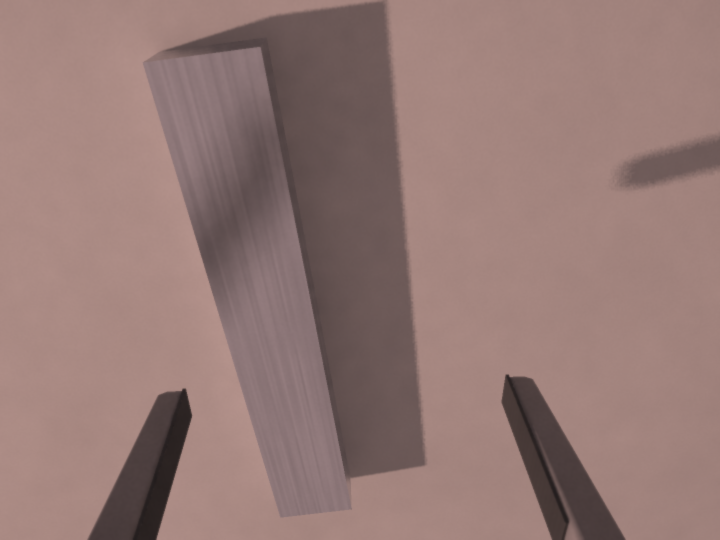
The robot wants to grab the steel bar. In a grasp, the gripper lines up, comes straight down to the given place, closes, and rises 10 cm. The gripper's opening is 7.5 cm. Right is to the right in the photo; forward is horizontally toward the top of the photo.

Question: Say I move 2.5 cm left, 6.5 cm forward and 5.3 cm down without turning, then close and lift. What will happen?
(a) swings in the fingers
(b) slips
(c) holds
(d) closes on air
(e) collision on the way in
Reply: a

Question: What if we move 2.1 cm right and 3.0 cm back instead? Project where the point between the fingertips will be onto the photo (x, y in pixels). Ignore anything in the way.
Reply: (426, 475)

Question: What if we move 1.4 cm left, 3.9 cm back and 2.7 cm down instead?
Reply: (301, 430)

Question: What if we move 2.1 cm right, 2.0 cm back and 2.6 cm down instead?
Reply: (417, 381)

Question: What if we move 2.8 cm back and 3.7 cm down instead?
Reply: (345, 378)

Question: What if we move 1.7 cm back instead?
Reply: (348, 444)

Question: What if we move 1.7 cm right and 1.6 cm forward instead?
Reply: (422, 338)
